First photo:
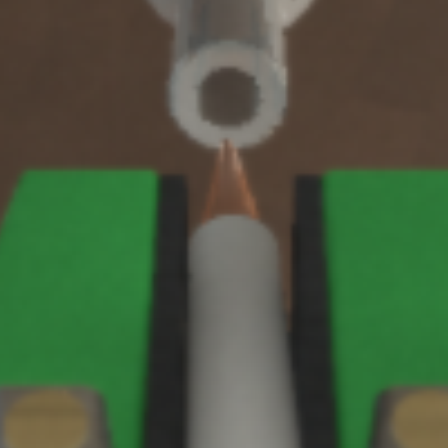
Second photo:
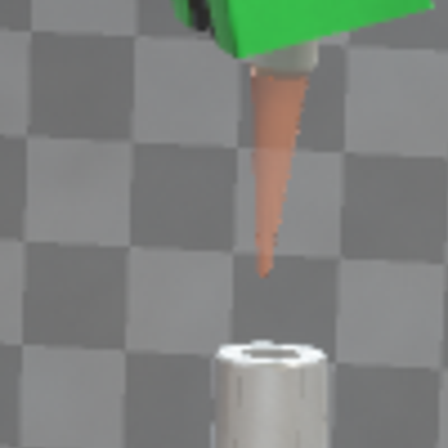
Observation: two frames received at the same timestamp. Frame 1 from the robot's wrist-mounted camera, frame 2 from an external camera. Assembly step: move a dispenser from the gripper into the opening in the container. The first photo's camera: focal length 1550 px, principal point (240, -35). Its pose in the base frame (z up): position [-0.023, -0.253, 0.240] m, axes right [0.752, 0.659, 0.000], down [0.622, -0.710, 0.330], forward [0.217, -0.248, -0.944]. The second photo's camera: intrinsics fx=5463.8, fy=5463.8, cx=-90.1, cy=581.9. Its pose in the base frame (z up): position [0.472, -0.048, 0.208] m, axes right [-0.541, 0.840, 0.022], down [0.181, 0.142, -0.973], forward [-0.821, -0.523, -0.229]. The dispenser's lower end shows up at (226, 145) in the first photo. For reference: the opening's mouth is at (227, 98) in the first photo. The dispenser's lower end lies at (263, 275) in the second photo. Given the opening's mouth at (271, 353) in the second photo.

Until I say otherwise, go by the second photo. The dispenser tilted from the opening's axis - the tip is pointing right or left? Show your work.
Tip at (263, 275)
10 mm back along its center line: (271, 173)
If it were straight, that would be at (266, 172)
The difference has a component of 4.6 px right
At about 10.43 px/mm, that's 4.6 / 10.43 = 0.4 mm
Its rear end leans asin(0.4 / 10) = 2° that way, so its tip points left
So: Left
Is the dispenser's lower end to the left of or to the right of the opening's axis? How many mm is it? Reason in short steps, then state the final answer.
Tip at (263, 275), opening at (271, 353)
Gap along the axis ≈ 7.7 mm
Pushed straight in, it lands at (260, 353)
Its miss has a component of 11.1 px left
Scale that way ≈ 10.35 px/mm
Offset = 11.1 / 10.35 = 1.1 mm
So: Left, 1.1 mm
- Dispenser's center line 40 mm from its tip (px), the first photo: (240, 401)
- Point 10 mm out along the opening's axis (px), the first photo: (226, 145)
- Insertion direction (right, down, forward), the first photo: [0.00, -0.33, 0.94]
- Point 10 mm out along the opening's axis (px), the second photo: (275, 251)
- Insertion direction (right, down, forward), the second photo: [-0.02, 0.97, 0.23]
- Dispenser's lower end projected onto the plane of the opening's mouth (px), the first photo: (227, 108)
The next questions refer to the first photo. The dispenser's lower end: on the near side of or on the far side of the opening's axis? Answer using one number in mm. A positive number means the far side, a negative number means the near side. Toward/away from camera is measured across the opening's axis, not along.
1.1
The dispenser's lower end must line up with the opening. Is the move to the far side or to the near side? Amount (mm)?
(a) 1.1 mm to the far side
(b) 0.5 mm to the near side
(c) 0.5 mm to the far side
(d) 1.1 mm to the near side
d
